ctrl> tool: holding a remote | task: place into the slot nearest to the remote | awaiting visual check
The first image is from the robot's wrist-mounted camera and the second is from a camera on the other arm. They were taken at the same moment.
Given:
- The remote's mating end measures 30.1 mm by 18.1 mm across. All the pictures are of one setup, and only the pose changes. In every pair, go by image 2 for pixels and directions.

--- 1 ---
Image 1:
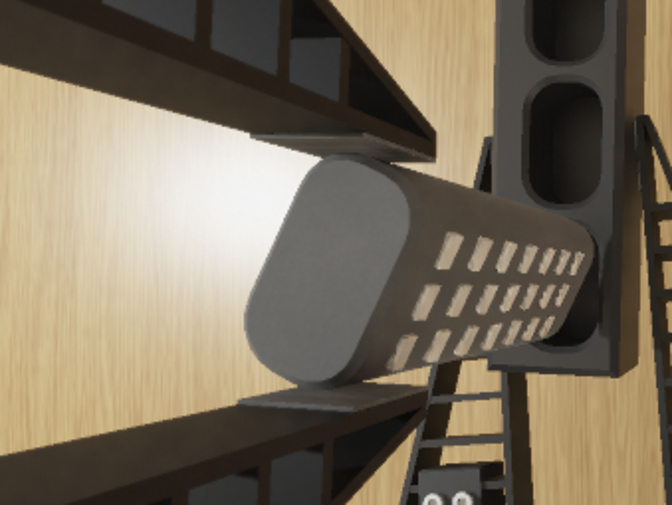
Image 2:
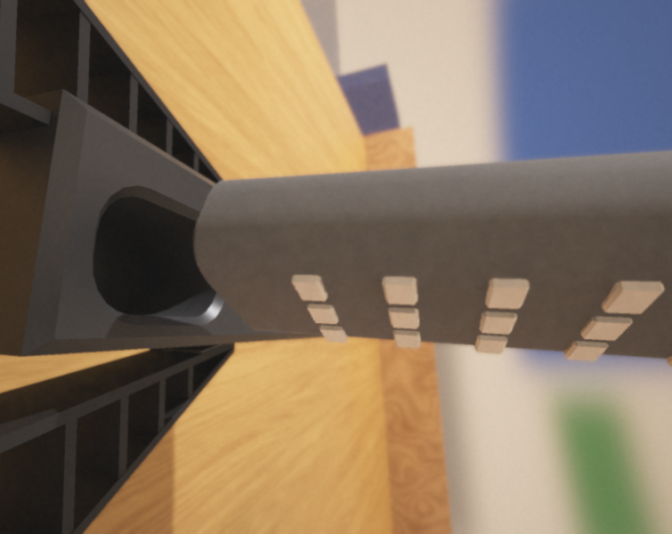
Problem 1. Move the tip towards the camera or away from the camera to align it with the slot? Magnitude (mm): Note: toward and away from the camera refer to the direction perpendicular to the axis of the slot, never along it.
3 mm towards
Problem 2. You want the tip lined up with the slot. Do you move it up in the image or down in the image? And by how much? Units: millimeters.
0 mm
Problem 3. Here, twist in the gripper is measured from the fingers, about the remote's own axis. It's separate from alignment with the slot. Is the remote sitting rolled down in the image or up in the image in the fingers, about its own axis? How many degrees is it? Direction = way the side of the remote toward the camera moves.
24° up
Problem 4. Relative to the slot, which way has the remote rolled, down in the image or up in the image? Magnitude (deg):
24° up
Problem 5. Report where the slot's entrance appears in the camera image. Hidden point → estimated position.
(176, 263)
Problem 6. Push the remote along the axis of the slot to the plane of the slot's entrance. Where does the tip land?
(186, 262)
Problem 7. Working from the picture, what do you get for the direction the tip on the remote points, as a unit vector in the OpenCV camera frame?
[-0.95, -0.01, 0.30]
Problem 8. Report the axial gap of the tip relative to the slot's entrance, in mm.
12

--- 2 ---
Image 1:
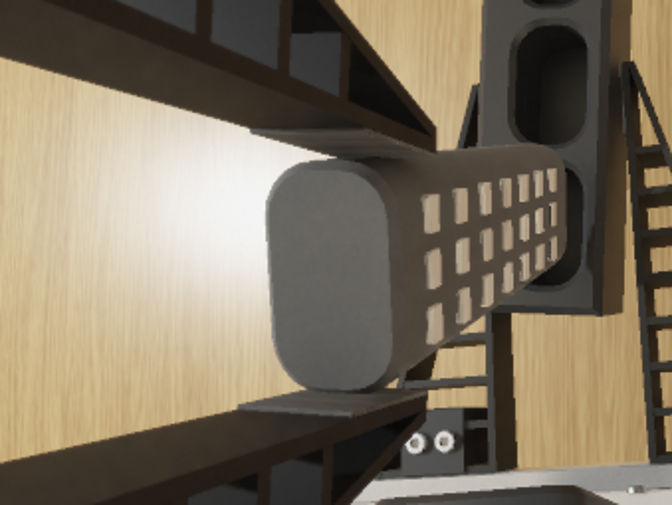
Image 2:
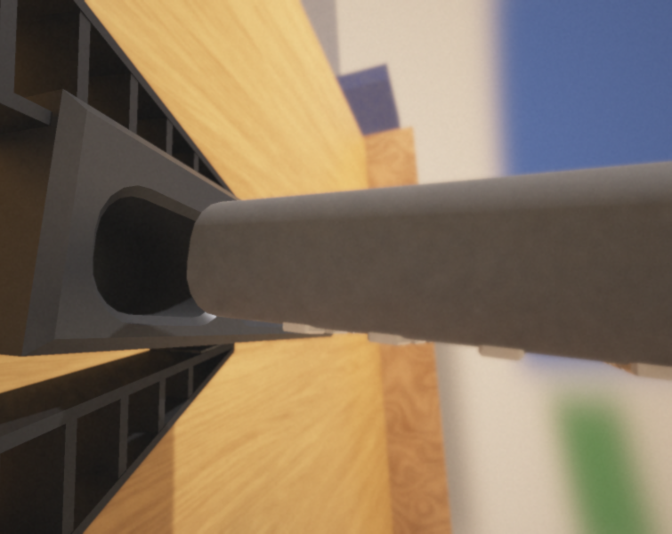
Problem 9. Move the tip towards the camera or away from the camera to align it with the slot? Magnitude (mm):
3 mm towards
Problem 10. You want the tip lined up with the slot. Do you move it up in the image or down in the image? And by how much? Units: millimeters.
1 mm up
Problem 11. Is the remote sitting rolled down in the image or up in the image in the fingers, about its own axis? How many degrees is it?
0°
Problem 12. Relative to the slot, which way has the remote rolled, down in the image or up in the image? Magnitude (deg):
0°
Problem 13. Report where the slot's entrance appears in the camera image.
(176, 263)
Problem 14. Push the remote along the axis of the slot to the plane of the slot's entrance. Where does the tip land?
(188, 267)
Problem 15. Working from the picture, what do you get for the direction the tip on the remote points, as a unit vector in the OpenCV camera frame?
[-0.86, -0.02, 0.51]
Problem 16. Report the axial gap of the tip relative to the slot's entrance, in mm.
13

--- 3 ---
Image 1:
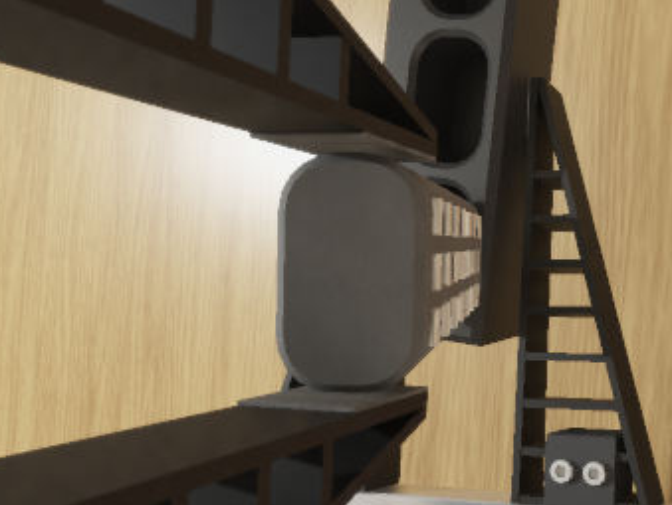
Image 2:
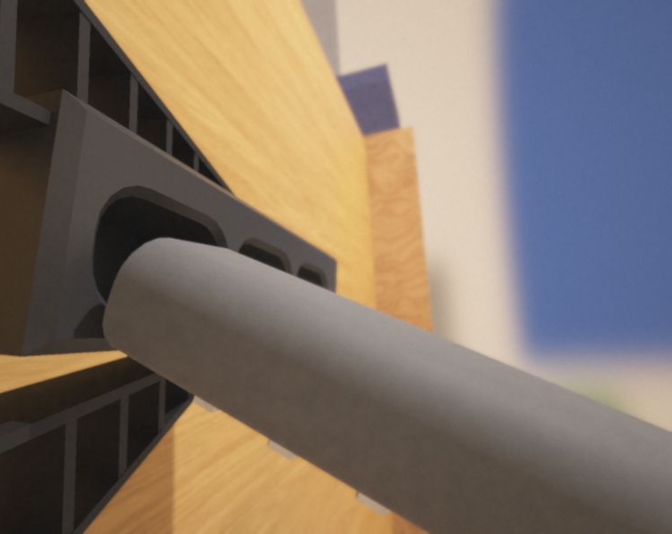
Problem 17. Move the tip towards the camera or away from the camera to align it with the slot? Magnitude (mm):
3 mm away
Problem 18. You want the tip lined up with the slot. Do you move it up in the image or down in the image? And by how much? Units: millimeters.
5 mm up
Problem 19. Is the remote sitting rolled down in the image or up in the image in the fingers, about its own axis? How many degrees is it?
1° down
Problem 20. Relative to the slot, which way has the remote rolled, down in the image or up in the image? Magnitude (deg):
6° down
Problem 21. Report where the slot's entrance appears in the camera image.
(176, 263)
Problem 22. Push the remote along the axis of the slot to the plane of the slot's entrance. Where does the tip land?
(164, 291)
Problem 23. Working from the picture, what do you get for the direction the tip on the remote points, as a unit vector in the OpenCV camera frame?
[-0.88, -0.35, 0.33]
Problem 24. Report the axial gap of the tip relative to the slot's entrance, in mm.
3

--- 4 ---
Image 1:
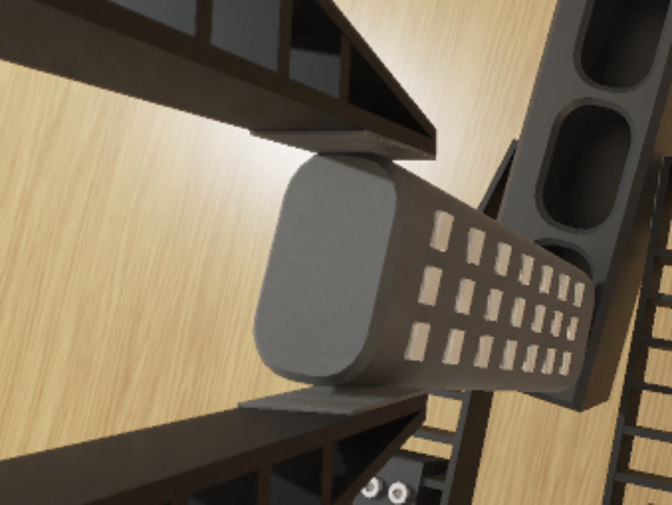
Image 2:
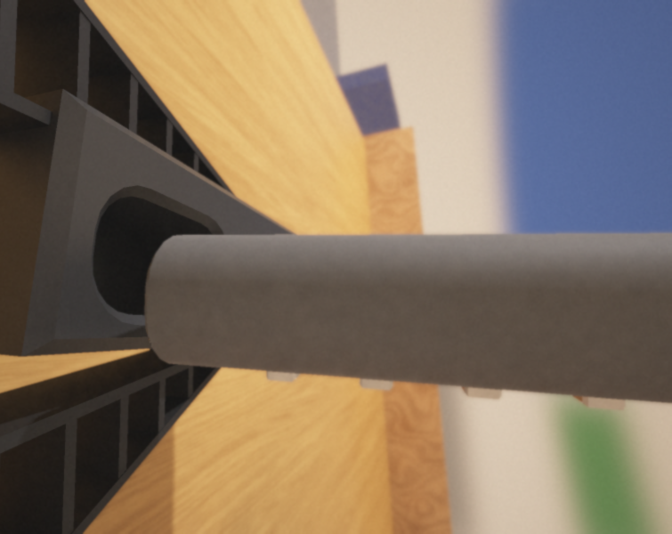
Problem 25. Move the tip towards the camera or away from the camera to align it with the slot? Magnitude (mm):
4 mm away
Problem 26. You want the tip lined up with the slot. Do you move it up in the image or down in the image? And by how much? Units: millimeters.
6 mm up
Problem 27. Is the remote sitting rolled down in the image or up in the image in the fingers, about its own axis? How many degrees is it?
7° up
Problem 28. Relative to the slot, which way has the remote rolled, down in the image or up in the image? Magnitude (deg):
7° down
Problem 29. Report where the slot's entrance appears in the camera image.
(176, 263)
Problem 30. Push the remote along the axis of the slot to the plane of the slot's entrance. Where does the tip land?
(159, 295)
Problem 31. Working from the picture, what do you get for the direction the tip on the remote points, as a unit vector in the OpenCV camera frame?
[-0.97, -0.01, 0.22]
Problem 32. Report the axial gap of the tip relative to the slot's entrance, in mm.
8

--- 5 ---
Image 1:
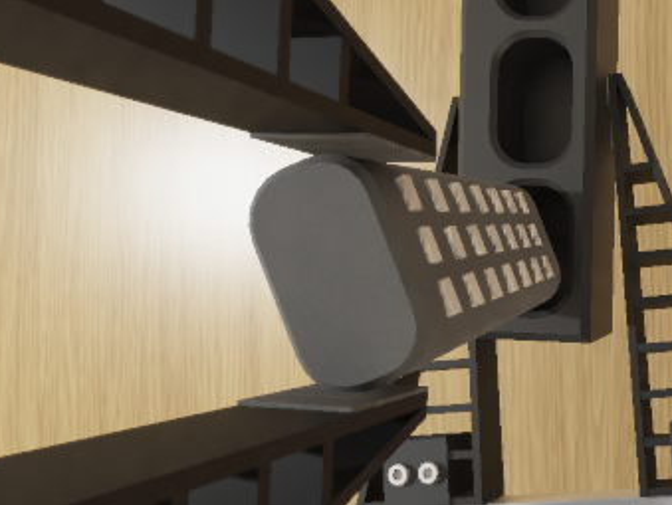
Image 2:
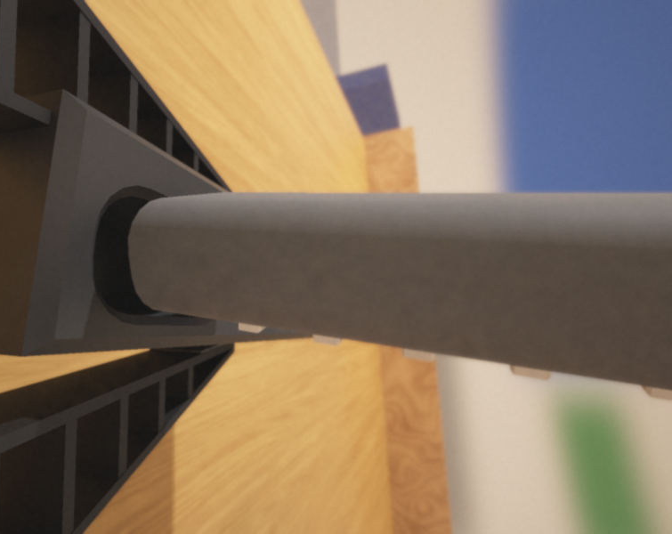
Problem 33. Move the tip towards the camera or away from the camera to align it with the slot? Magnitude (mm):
1 mm towards
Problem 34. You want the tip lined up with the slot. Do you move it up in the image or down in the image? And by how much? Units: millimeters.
3 mm down
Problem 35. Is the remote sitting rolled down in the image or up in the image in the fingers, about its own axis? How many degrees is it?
23° down
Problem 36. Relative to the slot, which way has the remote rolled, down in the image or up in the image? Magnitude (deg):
22° down
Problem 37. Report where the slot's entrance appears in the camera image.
(176, 263)
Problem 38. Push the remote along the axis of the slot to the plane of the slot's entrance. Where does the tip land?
(178, 246)
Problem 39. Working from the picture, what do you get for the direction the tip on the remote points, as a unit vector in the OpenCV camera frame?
[-0.92, -0.08, 0.38]
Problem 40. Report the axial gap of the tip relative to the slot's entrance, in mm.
3
